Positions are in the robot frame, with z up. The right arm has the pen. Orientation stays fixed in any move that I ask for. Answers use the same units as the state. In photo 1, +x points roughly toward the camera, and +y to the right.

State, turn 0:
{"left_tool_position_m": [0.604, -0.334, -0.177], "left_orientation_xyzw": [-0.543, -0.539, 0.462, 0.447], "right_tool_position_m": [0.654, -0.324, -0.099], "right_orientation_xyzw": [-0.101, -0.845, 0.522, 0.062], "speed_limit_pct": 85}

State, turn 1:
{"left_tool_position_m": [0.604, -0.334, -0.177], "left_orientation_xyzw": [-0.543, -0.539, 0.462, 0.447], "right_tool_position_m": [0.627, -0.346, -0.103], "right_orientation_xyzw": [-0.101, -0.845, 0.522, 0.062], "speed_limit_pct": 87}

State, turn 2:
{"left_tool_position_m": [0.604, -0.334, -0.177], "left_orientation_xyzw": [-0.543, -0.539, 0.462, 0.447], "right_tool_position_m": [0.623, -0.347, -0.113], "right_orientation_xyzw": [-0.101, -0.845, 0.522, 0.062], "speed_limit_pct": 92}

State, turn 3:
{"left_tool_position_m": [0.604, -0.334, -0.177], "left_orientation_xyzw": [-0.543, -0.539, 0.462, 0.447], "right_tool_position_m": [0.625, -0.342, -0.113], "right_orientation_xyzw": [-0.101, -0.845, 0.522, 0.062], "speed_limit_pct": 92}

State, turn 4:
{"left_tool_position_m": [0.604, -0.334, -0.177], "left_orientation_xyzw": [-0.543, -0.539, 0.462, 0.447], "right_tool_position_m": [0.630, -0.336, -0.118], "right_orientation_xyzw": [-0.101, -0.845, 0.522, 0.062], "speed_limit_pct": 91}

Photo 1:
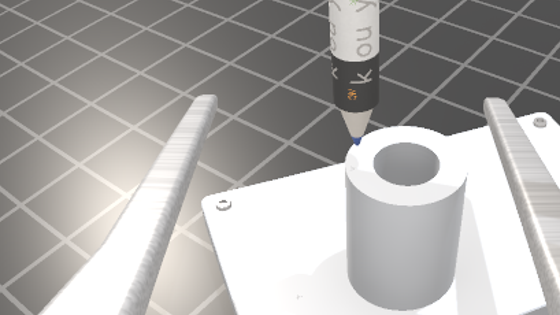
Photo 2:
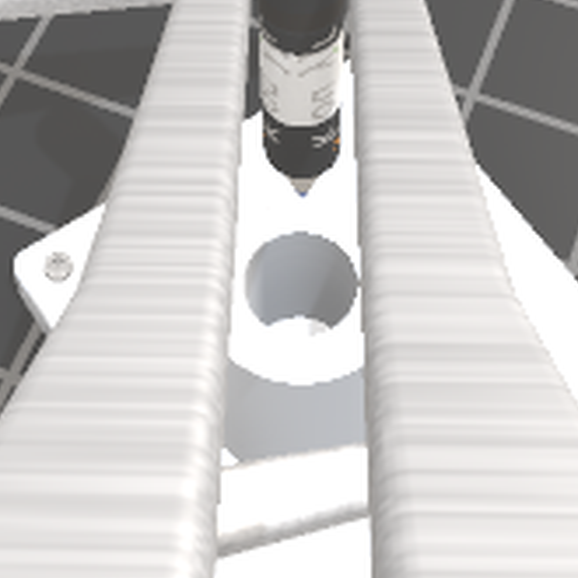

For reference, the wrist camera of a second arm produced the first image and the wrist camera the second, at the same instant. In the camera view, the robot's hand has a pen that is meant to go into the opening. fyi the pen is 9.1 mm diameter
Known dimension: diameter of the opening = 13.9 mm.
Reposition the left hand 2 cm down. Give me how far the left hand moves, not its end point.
[0.000, 0.000, -0.020]

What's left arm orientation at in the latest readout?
[-0.543, -0.539, 0.462, 0.447]

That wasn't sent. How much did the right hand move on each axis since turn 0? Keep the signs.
[-0.024, -0.012, -0.019]

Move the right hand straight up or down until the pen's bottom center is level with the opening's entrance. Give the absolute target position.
[0.630, -0.336, -0.121]
